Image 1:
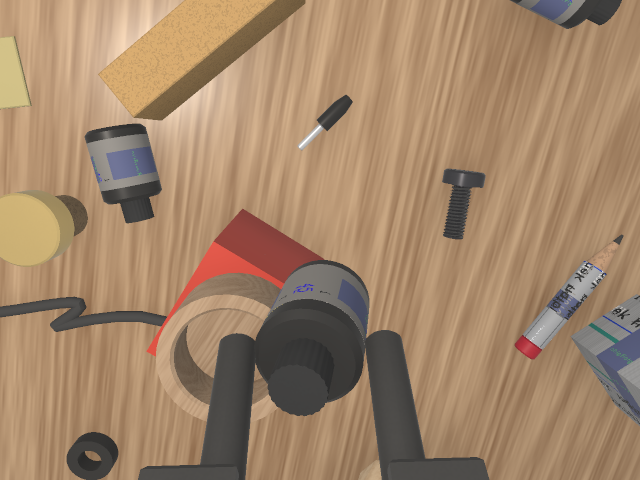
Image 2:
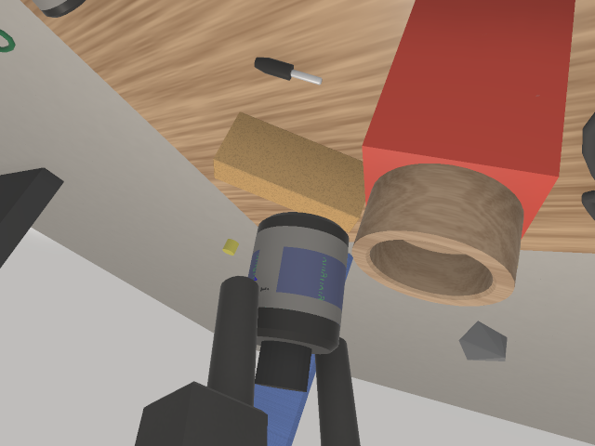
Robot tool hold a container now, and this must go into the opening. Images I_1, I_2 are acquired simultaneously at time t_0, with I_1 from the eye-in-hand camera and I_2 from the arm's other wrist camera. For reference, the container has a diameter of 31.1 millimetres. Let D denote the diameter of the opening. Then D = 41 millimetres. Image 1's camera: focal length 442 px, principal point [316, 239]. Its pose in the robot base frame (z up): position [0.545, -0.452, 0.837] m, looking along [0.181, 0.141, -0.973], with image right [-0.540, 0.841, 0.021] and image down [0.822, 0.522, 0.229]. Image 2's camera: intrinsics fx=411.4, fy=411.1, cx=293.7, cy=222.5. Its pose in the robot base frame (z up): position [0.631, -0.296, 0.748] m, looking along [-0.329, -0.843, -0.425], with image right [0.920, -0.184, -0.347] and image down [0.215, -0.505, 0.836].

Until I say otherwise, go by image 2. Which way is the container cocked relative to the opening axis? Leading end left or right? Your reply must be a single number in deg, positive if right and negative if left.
-12

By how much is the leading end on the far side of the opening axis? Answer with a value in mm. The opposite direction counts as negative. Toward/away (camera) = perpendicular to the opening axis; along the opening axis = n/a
-9.2

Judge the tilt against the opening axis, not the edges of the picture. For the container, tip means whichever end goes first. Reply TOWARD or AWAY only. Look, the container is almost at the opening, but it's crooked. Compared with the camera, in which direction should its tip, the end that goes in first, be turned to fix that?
AWAY

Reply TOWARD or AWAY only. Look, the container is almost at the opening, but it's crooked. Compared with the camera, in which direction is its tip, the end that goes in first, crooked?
TOWARD

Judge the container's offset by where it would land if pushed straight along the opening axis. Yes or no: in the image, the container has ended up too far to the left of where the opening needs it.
Yes

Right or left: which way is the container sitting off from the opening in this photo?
left
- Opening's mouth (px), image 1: [228, 362]
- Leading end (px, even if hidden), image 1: [325, 298]
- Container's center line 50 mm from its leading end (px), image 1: [298, 389]
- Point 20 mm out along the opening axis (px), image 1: [217, 392]
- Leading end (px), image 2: [304, 229]
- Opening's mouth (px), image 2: [427, 272]
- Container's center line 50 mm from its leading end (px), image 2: [280, 385]
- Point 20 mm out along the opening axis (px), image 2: [414, 327]
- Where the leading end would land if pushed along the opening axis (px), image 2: [307, 222]
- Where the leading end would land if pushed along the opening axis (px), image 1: [325, 295]
